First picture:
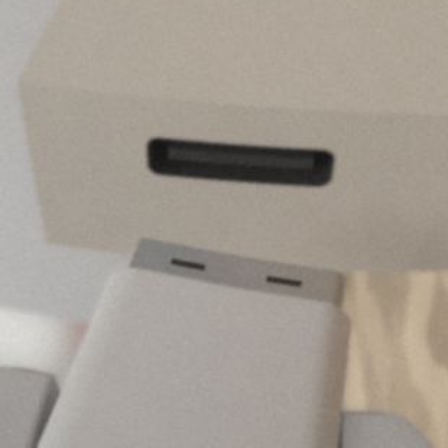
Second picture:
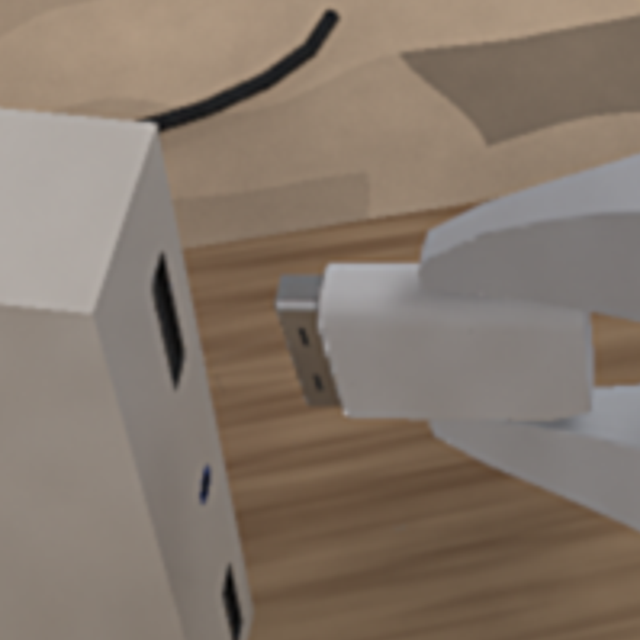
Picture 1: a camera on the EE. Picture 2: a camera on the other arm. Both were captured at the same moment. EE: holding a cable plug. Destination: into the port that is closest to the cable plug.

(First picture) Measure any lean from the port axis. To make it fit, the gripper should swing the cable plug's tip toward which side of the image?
Left
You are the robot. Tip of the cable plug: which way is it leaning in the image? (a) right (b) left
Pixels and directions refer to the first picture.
a
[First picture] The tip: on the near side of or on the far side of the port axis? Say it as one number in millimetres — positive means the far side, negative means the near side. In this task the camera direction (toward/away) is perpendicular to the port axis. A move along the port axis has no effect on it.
0
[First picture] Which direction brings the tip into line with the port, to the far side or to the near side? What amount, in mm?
0 mm
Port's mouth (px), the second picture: (169, 322)
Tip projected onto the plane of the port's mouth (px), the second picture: (169, 329)
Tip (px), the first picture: (239, 271)
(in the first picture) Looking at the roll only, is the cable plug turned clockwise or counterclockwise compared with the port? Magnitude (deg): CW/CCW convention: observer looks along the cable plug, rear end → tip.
0°
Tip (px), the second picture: (295, 342)
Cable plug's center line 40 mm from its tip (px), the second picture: (572, 345)
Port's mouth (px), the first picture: (239, 163)
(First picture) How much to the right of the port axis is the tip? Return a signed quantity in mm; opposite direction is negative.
1
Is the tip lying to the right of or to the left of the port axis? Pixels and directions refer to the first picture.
Right
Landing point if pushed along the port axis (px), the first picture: (247, 166)
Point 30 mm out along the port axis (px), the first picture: (222, 351)
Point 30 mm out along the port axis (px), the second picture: (375, 344)
